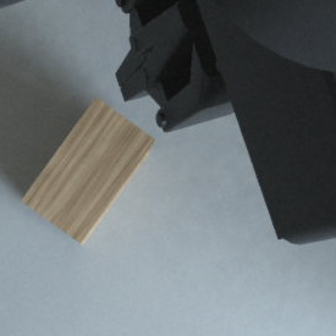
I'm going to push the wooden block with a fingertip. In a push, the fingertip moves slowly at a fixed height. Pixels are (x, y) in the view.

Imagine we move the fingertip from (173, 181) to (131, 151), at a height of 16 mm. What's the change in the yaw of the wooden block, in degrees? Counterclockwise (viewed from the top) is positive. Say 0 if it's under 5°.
29
